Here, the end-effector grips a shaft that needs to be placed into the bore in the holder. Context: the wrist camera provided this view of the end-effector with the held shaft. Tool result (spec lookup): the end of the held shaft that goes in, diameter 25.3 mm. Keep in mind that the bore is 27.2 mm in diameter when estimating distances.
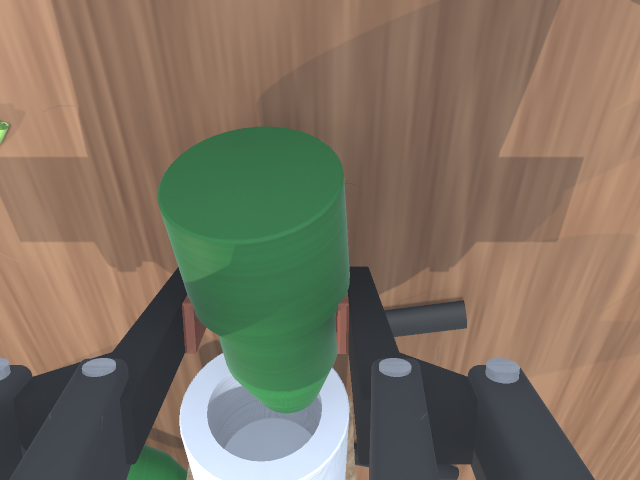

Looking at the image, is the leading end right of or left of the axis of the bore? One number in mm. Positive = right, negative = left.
6
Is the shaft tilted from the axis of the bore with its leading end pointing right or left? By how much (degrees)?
4 deg right
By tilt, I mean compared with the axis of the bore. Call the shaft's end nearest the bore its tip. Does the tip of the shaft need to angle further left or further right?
Further left
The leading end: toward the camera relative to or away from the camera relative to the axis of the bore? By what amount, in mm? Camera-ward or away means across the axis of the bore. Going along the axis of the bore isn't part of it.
3 mm away
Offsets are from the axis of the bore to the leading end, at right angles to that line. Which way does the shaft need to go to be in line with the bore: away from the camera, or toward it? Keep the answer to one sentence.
It needs to go toward the camera.
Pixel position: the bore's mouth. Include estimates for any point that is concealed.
(264, 407)
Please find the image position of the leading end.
(288, 385)
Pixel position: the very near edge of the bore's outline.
(268, 460)
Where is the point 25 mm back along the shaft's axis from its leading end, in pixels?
(276, 317)
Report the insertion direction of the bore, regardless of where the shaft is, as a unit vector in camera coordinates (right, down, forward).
[0.00, 0.73, 0.69]
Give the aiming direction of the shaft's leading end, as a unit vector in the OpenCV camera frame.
[0.07, 0.72, 0.69]
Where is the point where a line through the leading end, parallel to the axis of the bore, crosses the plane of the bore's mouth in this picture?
(289, 392)
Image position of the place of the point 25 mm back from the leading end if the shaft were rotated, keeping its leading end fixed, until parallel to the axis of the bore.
(285, 317)
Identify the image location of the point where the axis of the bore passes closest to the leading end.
(263, 400)
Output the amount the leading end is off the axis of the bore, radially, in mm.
7
